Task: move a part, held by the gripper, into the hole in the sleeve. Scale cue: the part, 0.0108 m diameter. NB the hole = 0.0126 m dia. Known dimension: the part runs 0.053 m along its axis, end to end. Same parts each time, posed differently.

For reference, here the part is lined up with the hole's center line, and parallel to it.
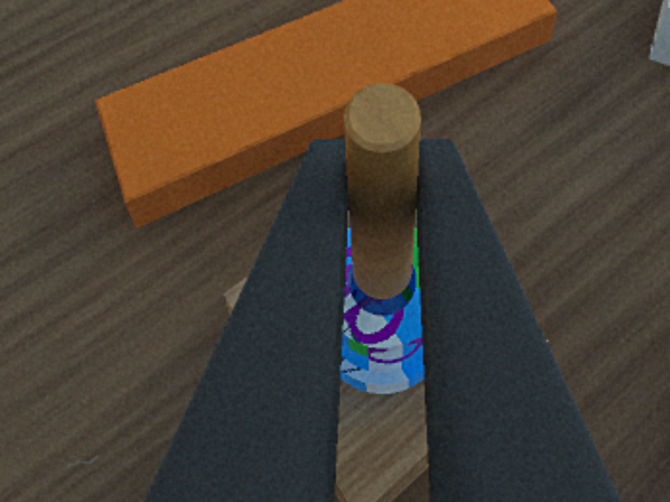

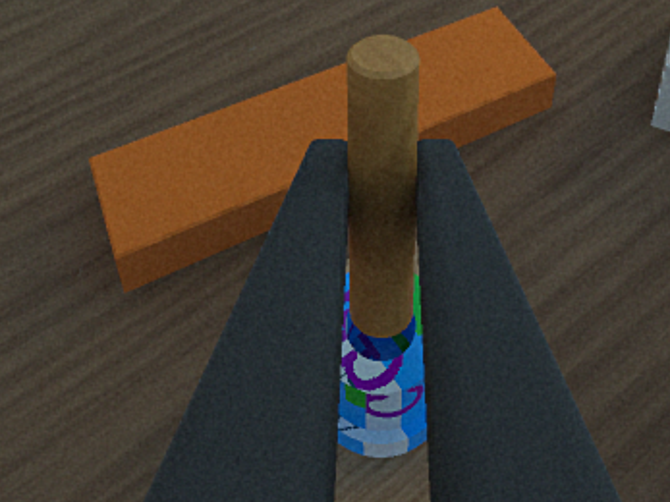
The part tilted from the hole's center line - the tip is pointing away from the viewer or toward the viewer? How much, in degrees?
Toward, 11.3°

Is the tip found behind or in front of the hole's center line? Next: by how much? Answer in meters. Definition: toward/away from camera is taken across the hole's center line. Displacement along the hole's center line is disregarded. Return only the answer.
In front, 0.0022 m

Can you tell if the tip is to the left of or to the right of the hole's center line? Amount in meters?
Right, 0.0001 m
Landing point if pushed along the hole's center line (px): (381,337)

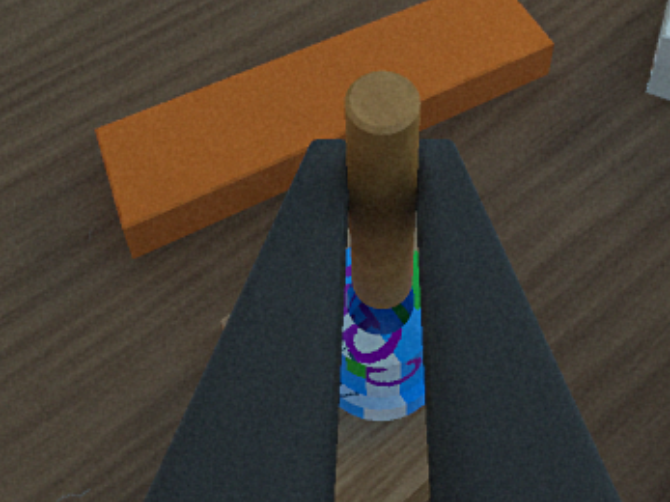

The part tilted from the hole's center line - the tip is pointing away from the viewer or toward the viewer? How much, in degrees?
Away, 0.1°

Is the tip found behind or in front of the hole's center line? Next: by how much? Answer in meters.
0.0000 m

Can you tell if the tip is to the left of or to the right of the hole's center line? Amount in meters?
Right, 0.0003 m
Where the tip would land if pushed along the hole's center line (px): (382,299)

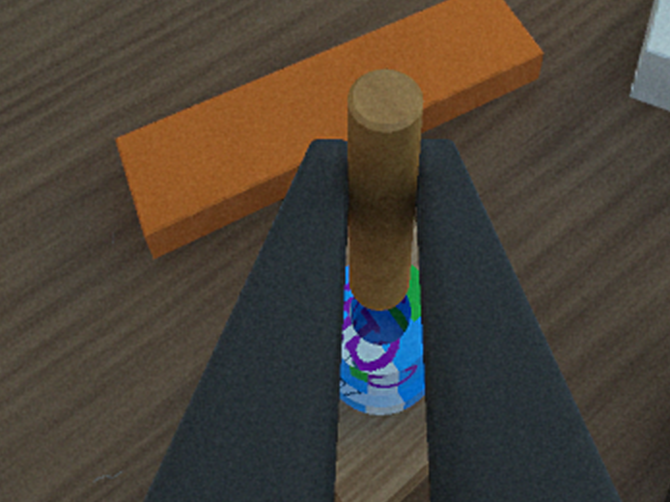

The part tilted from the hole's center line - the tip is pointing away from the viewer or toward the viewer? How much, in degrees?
Toward, 5.3°

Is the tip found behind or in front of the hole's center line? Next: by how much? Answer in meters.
In front, 0.0048 m

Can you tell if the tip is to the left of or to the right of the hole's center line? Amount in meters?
Left, 0.0002 m
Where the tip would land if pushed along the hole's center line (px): (379,337)

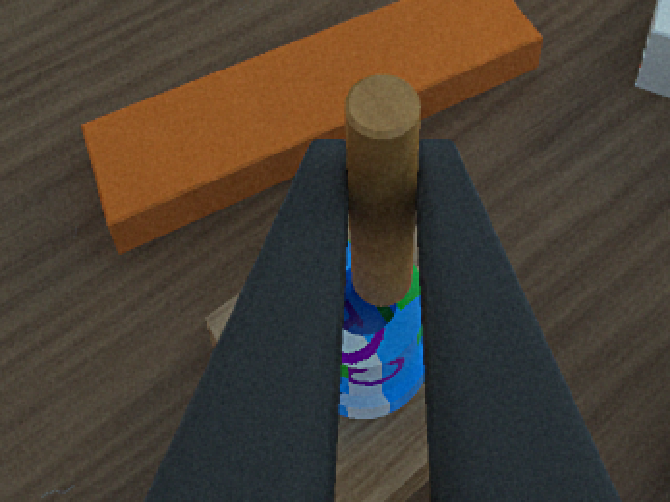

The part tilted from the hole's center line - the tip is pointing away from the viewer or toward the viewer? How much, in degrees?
0.0°

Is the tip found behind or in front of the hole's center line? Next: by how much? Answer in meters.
Behind, 0.0008 m

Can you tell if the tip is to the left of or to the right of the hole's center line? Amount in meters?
Right, 0.0035 m
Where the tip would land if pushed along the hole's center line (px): (382,294)

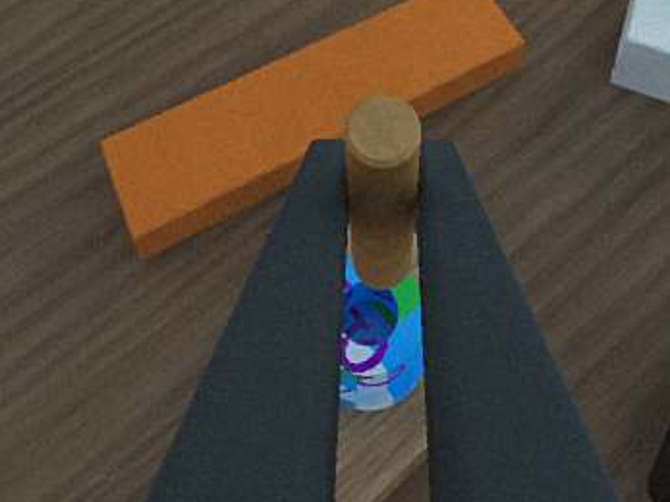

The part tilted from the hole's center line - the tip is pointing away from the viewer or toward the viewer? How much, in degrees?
Away, 1.3°

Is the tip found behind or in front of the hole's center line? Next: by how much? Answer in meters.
0.0000 m

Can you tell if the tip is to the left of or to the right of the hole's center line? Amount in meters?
Right, 0.0028 m
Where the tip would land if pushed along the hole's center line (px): (381,312)

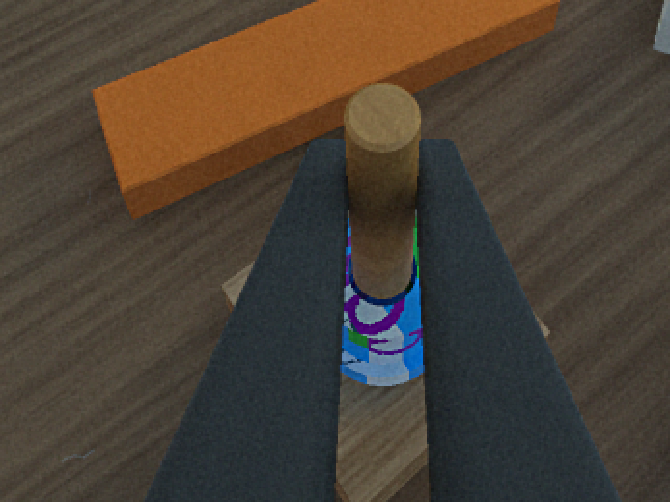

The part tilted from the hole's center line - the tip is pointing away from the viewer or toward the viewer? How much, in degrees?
0.0°

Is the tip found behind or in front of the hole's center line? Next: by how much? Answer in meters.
0.0000 m

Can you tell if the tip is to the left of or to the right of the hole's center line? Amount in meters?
0.0000 m
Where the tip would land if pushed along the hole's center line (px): (382,269)

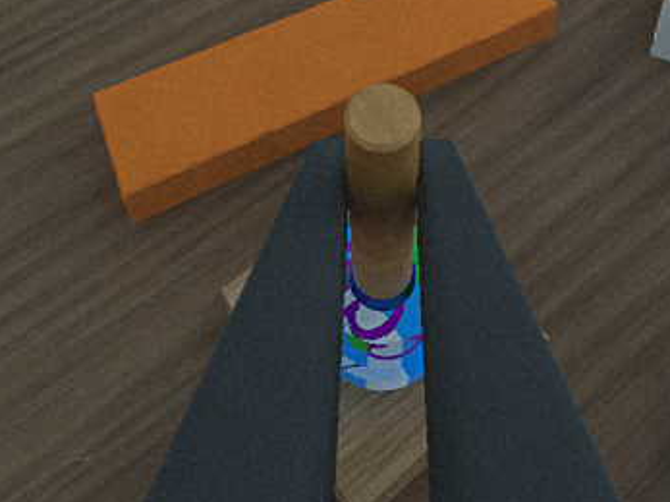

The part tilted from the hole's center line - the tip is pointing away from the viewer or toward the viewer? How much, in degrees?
0.0°

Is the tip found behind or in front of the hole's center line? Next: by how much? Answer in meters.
Behind, 0.0002 m

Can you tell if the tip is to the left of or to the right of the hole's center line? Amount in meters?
0.0000 m
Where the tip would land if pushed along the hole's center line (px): (382,273)
